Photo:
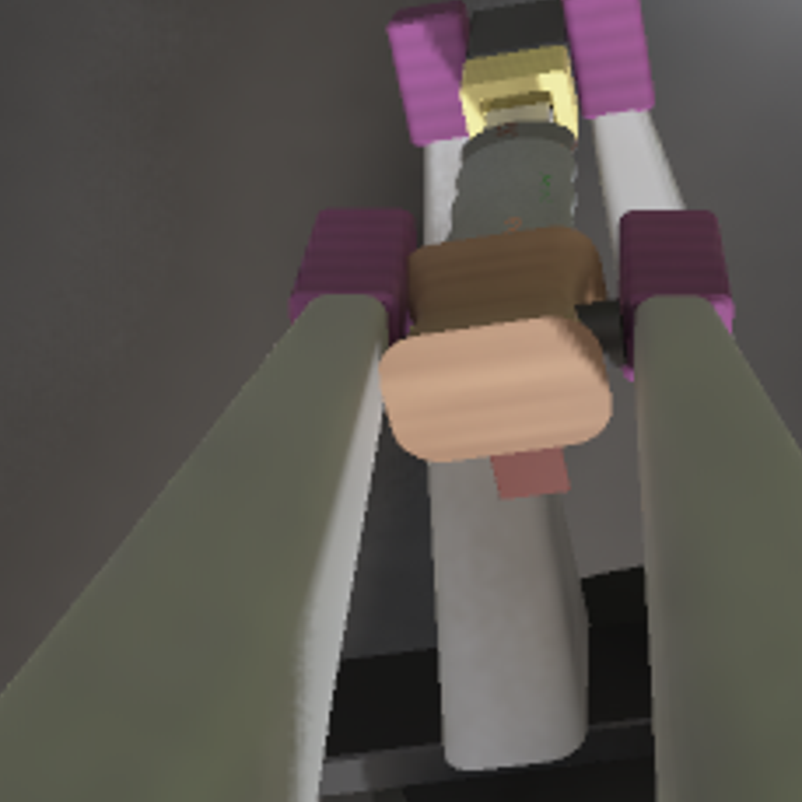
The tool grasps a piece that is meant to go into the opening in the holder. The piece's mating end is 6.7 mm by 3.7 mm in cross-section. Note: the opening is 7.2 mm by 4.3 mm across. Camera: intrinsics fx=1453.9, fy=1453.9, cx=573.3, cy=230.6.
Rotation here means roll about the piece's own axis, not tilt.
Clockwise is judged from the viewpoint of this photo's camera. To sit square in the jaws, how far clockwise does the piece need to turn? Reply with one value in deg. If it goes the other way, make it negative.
10

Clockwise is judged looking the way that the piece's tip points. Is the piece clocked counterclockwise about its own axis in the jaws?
yes
